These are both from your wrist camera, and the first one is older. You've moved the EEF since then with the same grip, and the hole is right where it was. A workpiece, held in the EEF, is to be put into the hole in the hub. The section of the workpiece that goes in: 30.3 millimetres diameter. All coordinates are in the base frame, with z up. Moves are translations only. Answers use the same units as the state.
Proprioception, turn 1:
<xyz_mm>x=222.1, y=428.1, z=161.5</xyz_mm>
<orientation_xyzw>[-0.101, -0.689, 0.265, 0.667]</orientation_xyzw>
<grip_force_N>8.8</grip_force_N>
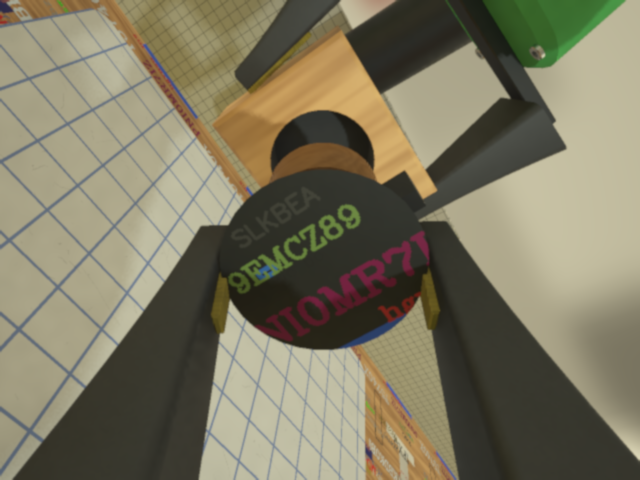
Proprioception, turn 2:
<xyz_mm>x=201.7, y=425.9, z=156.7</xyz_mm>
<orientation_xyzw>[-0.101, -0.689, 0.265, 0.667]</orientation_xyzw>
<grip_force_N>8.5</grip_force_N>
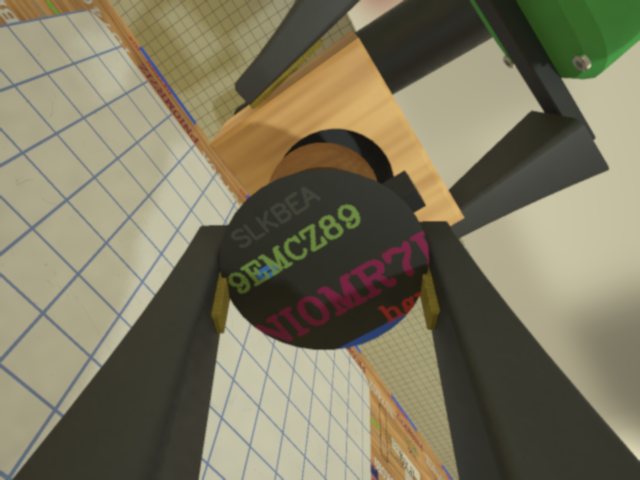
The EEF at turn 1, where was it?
x=222.1, y=428.1, z=161.5

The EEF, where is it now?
x=201.7, y=425.9, z=156.7
